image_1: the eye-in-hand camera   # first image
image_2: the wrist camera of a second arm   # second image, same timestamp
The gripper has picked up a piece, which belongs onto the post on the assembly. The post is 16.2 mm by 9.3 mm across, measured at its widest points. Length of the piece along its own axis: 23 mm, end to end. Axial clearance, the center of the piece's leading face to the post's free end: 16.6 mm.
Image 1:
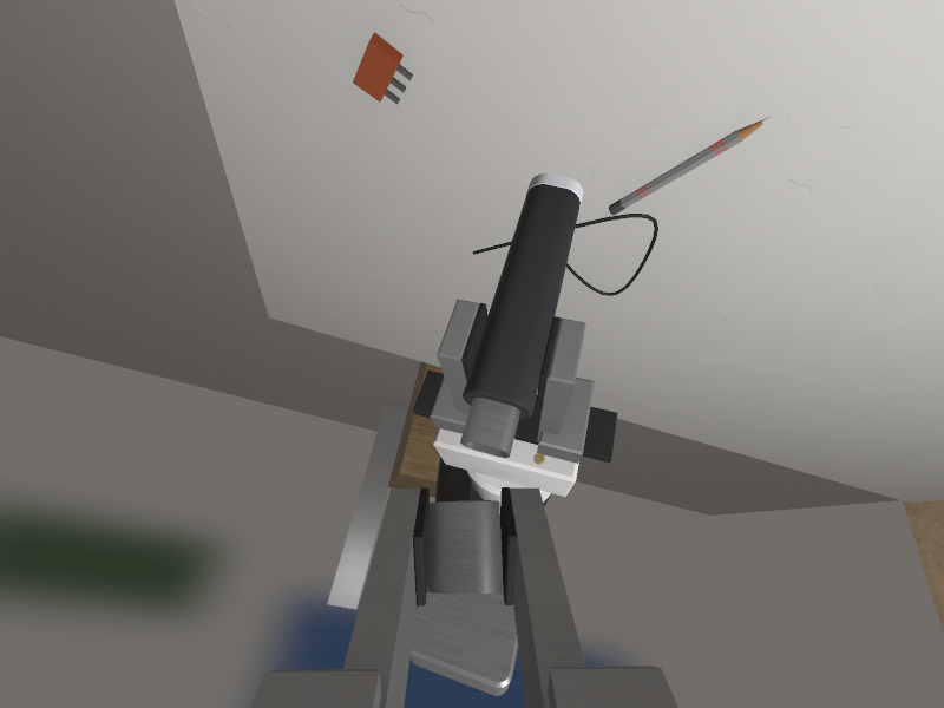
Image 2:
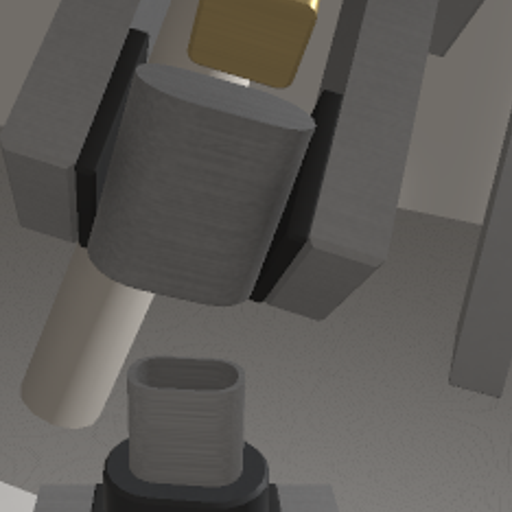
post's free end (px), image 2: (186, 373)
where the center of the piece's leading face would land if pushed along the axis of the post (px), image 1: (479, 450)
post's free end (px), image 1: (484, 449)
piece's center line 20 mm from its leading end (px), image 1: (465, 577)
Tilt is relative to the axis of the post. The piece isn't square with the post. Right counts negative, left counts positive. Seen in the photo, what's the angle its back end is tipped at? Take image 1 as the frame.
-17°
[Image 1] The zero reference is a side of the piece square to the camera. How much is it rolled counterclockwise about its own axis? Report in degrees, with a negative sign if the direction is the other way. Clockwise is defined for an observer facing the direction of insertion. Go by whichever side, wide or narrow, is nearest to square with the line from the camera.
12
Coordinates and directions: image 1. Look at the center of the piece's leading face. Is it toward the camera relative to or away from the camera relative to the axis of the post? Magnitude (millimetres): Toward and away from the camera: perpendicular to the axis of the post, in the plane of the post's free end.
away, 3.2 mm
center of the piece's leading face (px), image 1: (464, 502)
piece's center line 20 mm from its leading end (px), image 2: (218, 121)
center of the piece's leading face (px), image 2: (169, 268)
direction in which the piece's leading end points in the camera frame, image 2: [-0.29, 0.87, 0.41]
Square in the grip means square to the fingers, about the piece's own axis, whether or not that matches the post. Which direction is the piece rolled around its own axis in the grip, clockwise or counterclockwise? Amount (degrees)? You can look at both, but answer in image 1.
counterclockwise, 12 degrees
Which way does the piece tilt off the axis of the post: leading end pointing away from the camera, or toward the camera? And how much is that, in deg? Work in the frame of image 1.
toward, 4 degrees
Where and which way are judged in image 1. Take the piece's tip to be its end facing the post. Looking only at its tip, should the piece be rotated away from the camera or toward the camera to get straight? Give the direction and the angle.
Away from the camera, 4°
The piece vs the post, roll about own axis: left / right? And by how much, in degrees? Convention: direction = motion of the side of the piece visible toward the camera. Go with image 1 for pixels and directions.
left, 11 degrees
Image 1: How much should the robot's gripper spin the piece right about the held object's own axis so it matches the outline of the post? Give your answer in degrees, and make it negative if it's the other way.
11
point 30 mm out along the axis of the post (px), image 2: (186, 159)
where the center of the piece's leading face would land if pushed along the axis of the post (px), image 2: (170, 384)
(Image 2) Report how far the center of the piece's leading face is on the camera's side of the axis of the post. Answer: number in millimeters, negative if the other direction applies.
2.9
